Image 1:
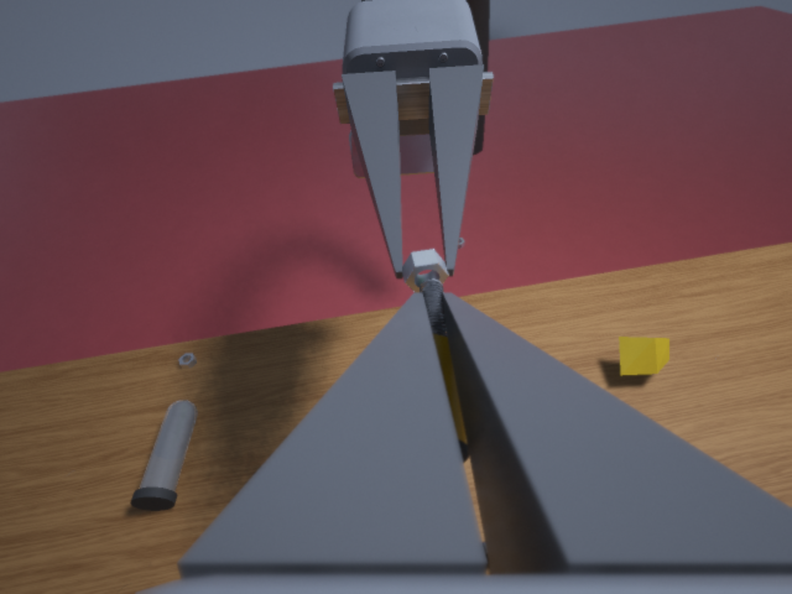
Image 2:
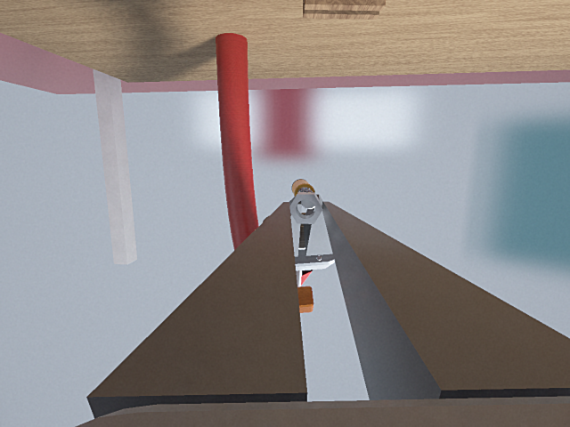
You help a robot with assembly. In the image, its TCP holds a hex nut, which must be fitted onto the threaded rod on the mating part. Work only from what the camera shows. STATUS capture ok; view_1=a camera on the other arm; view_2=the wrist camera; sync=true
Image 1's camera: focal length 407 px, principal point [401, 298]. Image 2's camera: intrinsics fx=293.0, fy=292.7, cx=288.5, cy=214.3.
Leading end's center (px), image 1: [427, 279]
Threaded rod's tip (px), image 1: [431, 287]
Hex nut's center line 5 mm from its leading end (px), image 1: [424, 270]
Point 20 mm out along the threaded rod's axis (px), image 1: [429, 255]
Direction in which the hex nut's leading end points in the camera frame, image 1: [0.16, 0.72, -0.68]
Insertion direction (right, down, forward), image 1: [0.00, 0.72, -0.69]
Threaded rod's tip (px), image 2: [309, 200]
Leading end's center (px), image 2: [306, 206]
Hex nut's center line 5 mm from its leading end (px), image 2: [306, 208]
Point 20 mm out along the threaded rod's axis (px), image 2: [313, 206]
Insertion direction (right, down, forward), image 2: [-0.03, -0.19, 0.98]
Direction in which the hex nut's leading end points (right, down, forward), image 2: [0.13, -0.21, 0.97]
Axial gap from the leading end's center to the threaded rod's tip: 1.6 mm
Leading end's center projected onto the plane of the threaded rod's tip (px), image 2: [306, 206]
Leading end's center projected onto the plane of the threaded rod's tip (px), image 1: [427, 281]
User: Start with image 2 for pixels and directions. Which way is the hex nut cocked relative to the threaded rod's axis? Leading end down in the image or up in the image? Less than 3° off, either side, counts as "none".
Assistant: none
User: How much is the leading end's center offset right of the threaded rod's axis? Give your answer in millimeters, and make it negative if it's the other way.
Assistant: -1.6
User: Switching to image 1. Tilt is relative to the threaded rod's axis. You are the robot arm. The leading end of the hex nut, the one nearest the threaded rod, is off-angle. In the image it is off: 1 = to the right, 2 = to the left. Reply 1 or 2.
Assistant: 1
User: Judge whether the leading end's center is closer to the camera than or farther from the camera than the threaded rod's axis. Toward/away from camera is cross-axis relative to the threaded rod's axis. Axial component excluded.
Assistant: Closer
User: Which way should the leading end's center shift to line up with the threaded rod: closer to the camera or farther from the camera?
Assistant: Farther
